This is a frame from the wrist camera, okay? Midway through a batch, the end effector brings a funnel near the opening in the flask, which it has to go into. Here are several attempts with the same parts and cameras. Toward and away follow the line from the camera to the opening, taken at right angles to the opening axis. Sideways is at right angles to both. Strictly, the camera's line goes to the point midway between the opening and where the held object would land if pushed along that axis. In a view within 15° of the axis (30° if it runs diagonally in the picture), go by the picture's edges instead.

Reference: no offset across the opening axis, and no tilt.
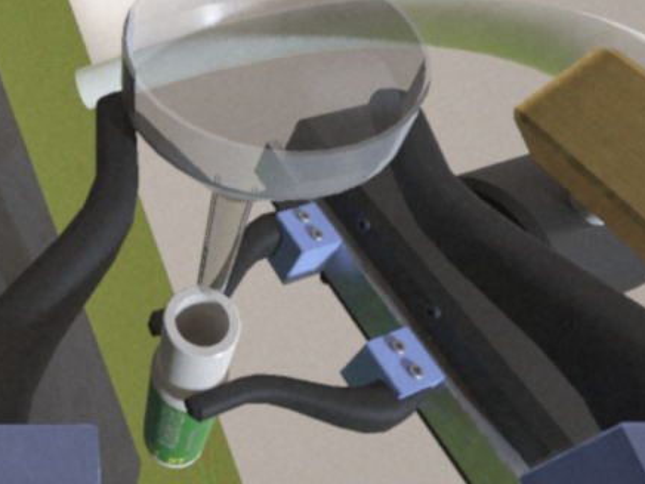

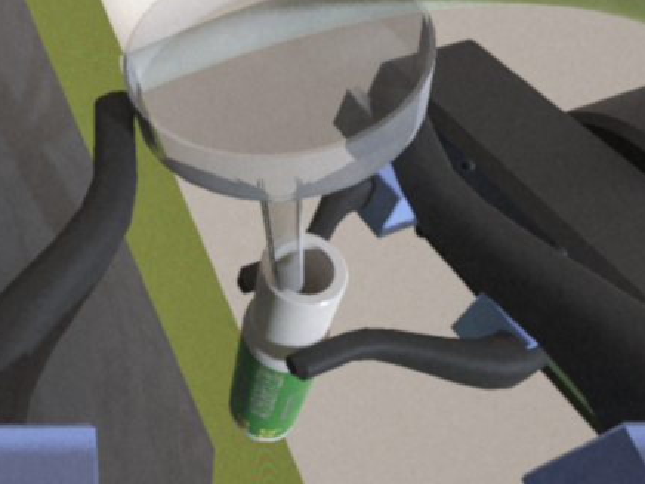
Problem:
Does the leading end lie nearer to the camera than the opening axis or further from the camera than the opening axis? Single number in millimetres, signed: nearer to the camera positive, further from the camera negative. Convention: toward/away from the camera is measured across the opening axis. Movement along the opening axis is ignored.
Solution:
5.7
